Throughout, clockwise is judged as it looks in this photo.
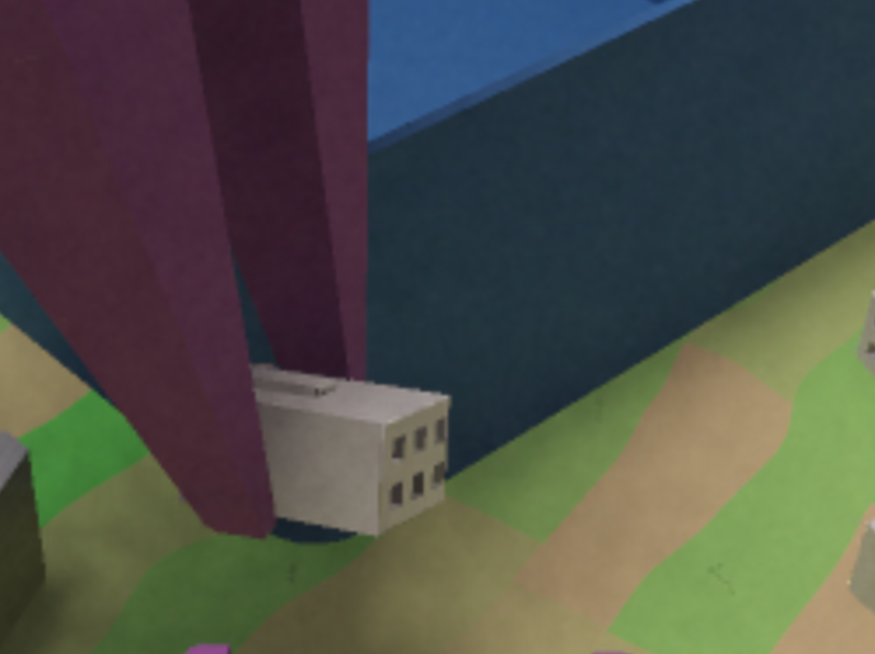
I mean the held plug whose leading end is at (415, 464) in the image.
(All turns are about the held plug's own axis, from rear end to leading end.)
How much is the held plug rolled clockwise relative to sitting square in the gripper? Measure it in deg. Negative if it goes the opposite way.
24

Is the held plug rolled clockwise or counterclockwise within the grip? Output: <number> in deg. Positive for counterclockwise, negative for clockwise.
-24
